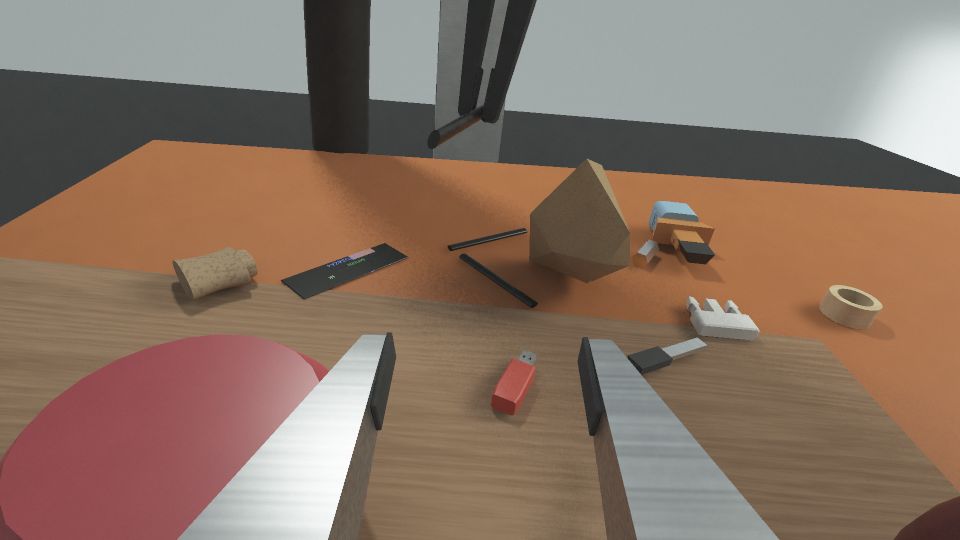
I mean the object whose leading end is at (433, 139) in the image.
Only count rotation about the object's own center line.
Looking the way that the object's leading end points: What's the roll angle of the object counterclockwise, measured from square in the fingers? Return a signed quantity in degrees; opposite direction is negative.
20
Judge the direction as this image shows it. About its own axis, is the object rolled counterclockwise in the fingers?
no
